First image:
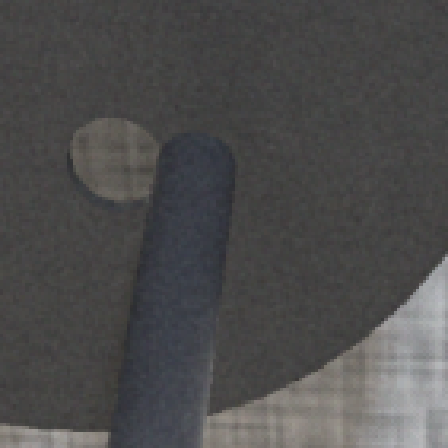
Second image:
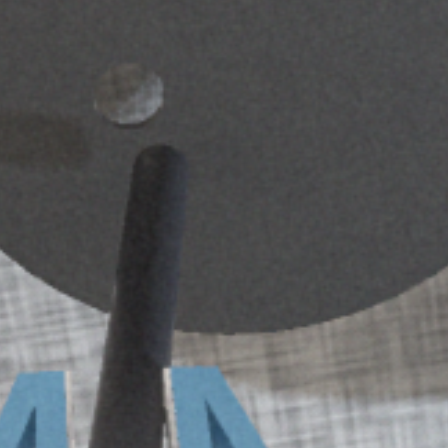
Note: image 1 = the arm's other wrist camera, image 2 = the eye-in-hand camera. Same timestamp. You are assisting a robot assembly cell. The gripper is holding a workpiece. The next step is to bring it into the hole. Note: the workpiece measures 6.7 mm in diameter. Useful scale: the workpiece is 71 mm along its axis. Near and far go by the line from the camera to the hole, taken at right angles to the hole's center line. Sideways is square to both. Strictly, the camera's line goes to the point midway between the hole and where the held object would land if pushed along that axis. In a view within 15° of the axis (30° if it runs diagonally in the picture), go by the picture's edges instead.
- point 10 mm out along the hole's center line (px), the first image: (92, 217)
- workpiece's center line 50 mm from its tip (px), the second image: (131, 403)
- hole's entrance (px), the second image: (129, 96)
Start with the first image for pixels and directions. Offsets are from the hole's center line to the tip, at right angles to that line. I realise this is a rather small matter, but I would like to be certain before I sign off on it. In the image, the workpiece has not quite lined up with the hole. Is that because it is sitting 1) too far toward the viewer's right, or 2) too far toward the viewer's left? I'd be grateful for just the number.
1
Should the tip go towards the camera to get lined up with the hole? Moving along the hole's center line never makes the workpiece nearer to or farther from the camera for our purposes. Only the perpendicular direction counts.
no
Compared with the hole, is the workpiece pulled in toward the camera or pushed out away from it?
Pulled in
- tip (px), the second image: (161, 169)
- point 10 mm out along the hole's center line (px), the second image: (133, 124)
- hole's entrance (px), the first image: (115, 165)
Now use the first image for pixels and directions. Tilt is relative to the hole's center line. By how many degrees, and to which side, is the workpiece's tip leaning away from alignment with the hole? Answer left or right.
7 degrees, left
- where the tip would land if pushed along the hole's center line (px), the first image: (205, 141)
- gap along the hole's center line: 5.4 mm
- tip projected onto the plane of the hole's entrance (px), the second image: (158, 153)
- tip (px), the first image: (195, 168)
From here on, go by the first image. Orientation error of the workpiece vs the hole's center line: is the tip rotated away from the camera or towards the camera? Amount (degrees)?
towards, 6°
